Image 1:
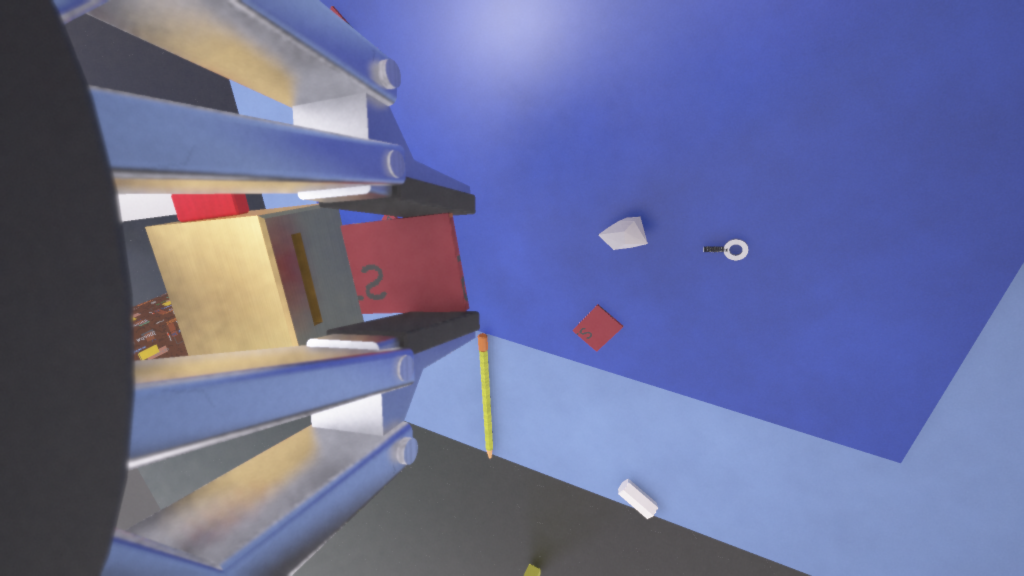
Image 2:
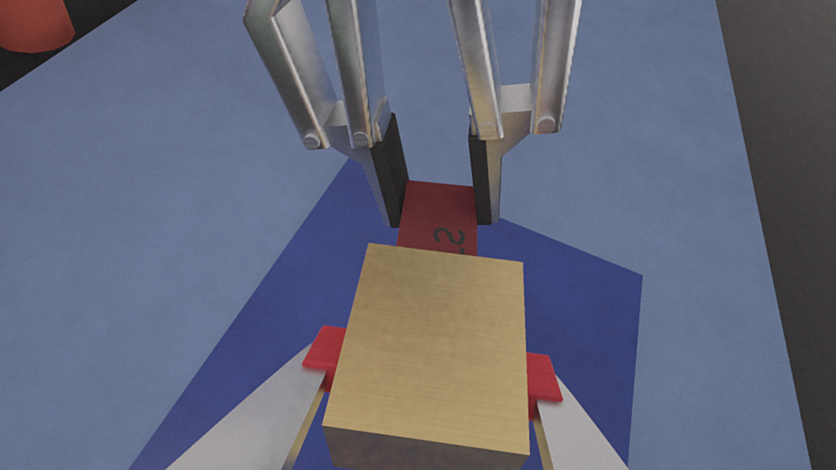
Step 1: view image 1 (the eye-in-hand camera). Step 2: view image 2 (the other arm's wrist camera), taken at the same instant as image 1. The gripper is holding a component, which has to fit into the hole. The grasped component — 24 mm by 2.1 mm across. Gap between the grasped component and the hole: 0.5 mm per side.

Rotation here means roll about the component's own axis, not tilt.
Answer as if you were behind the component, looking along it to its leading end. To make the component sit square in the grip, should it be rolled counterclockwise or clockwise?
clockwise

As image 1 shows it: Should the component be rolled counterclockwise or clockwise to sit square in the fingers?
clockwise

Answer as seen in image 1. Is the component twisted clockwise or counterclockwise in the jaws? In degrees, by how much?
13 degrees counterclockwise
